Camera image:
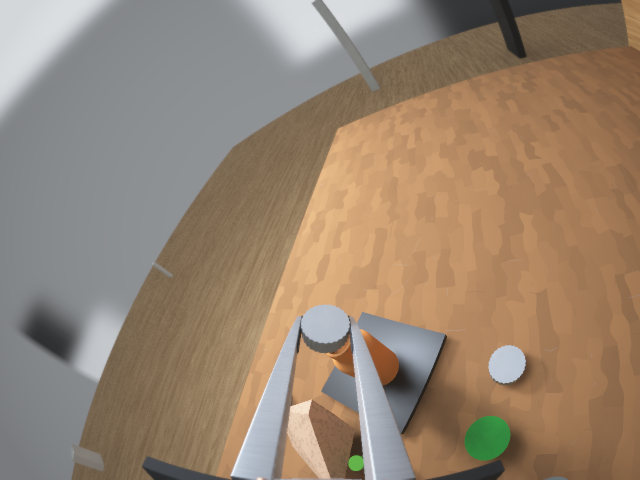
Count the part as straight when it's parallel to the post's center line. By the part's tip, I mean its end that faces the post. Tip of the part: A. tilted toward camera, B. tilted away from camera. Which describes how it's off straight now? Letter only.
B

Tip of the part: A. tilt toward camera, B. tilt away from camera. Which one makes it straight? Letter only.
A

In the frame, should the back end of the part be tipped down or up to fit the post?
down

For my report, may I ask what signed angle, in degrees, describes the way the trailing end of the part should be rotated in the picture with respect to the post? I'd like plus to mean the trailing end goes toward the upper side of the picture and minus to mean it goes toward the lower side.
-28°

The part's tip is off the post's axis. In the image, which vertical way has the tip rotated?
Down
